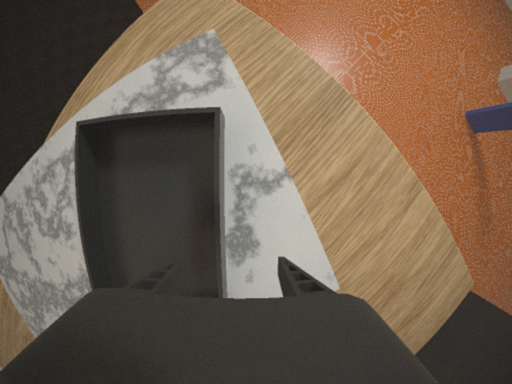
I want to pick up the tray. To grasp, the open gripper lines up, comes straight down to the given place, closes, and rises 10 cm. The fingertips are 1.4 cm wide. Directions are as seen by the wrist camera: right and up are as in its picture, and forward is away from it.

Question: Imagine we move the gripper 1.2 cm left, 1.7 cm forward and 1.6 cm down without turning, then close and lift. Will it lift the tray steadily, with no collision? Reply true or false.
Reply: false
